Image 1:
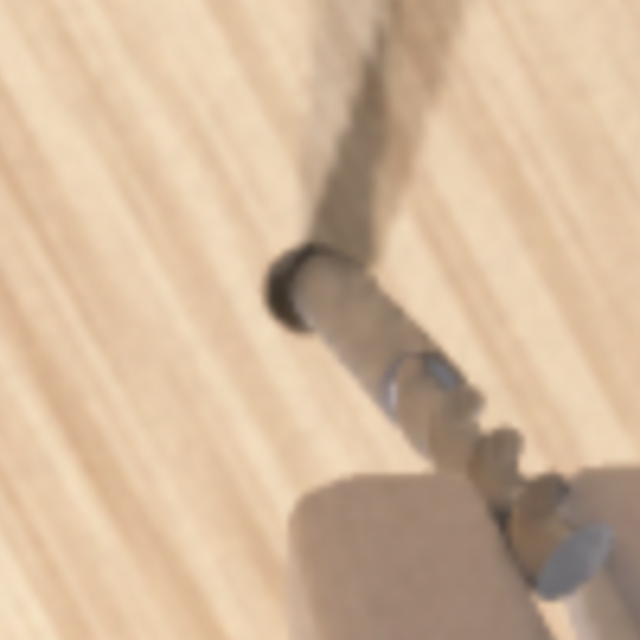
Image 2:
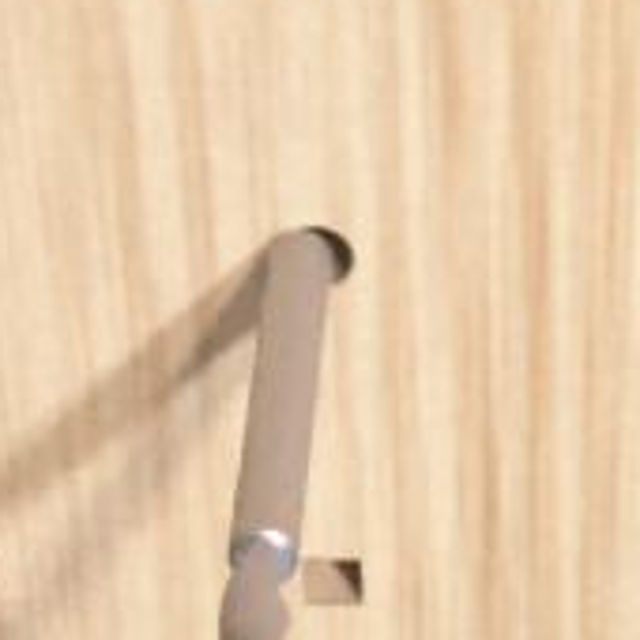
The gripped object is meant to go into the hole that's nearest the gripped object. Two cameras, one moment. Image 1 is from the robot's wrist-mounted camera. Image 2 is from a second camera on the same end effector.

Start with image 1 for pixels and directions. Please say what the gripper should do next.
Shift the gripped object 0.8 mm to the left. Then guide it straight in.
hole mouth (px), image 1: (308, 288)
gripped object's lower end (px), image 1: (330, 289)
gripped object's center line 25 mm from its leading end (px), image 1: (436, 408)
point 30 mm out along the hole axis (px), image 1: (453, 435)
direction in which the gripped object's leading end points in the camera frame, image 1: [0.04, -0.11, 0.99]
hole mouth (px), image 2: (316, 259)
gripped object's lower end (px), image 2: (301, 254)
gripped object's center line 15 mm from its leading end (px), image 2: (276, 452)
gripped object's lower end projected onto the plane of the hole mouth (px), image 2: (301, 251)
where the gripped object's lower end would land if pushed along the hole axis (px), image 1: (329, 288)
